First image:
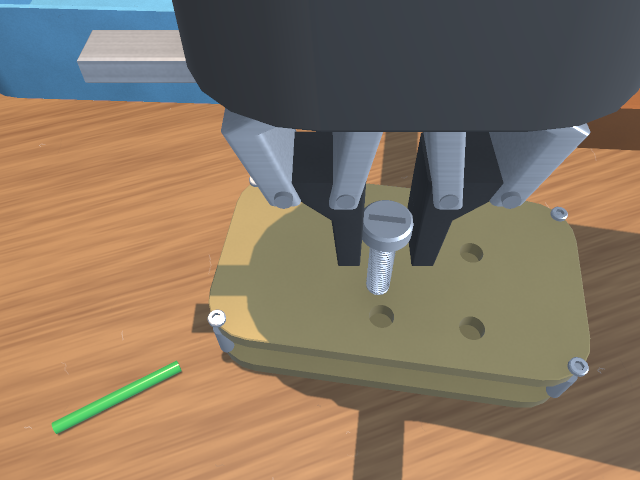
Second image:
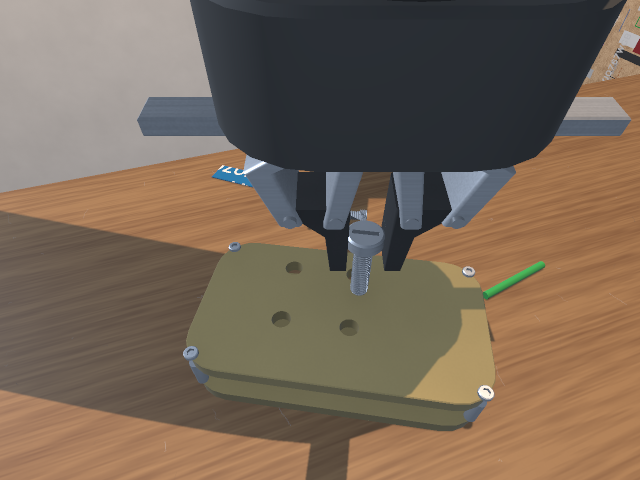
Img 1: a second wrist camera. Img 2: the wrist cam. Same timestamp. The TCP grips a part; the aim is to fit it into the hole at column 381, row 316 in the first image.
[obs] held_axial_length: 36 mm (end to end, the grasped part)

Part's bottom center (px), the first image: [377, 285]
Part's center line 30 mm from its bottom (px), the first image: [385, 232]
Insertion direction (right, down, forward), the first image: [0.00, 0.57, 0.82]
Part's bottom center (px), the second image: [358, 288]
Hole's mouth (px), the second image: [355, 274]
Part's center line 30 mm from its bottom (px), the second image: [364, 243]
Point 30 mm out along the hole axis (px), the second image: [359, 228]
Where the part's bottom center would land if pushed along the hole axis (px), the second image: [358, 292]
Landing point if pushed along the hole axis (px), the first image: [377, 288]

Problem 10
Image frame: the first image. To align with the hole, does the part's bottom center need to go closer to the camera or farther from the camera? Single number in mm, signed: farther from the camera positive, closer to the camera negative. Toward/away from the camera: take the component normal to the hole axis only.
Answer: -10.0

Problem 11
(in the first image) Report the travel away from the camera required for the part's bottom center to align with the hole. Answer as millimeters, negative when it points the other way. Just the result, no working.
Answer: -10.0

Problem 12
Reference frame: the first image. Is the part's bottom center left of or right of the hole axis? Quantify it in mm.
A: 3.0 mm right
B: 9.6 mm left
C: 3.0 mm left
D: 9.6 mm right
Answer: C

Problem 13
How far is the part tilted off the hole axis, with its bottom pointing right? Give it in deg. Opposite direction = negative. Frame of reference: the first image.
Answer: 0
